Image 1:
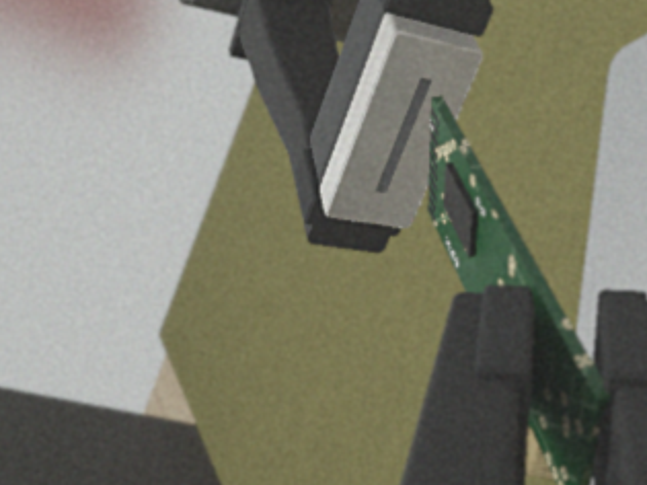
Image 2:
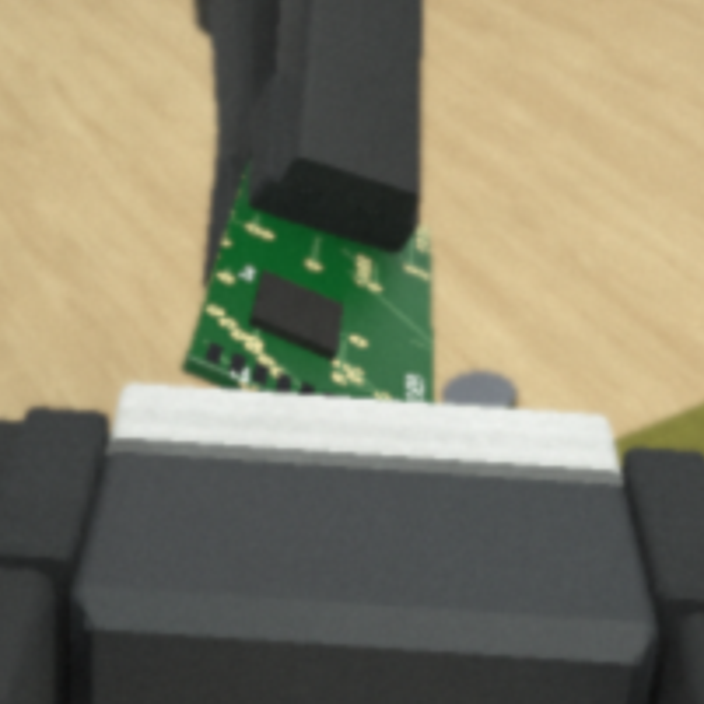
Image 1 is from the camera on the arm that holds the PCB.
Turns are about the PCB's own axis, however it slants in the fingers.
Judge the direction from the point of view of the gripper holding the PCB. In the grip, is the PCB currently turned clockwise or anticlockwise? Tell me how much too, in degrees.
3° clockwise

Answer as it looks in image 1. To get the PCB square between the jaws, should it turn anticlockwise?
yes

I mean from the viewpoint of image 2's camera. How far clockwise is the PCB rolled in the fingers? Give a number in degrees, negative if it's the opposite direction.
-3

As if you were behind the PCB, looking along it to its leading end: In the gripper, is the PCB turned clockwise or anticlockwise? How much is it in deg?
3° clockwise
